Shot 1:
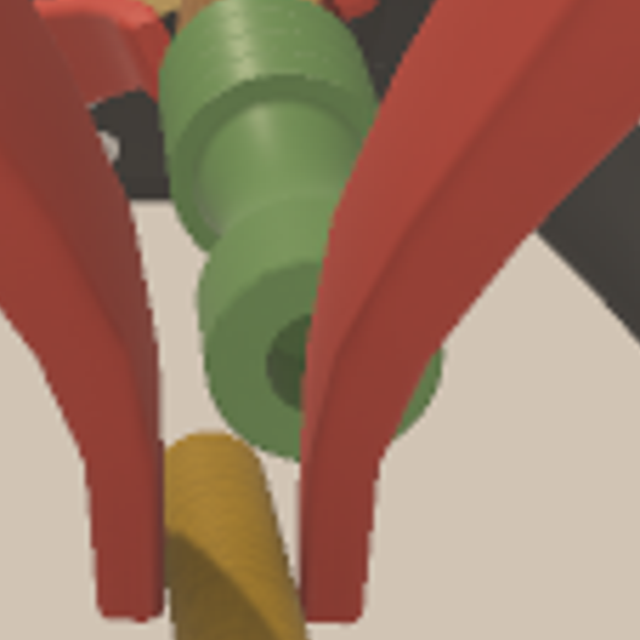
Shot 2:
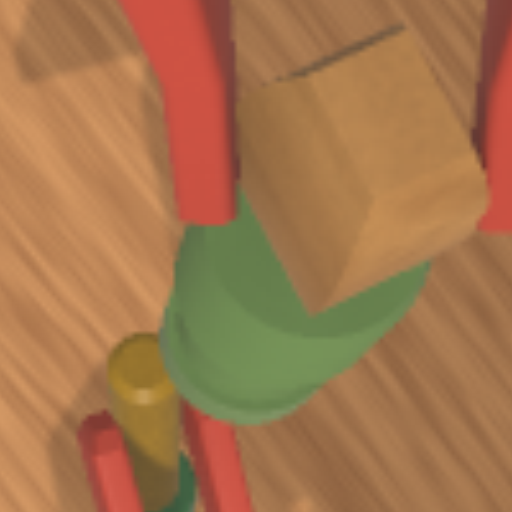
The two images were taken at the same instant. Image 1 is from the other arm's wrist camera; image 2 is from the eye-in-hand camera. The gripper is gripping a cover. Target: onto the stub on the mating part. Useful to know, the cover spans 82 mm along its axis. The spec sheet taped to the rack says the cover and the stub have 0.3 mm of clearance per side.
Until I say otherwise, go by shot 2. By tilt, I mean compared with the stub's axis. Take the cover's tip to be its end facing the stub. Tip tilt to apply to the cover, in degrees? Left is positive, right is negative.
-4°
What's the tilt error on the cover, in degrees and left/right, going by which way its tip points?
4° left
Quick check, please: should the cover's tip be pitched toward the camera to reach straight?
Yes
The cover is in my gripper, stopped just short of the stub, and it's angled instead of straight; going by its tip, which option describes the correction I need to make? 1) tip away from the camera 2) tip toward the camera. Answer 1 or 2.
2
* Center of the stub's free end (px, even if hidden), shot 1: (207, 478)
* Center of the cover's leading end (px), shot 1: (325, 363)
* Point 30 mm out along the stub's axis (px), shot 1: (174, 326)
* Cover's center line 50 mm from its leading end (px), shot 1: (261, 81)
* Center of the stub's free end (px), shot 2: (143, 364)
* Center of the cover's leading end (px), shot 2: (245, 339)
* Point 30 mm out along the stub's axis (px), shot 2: (140, 263)
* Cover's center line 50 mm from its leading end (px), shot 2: (316, 229)
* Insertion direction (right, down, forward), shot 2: [0.01, 0.12, 0.99]
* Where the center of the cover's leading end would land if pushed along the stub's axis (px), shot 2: (241, 371)
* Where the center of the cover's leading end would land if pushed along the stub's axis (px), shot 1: (345, 418)
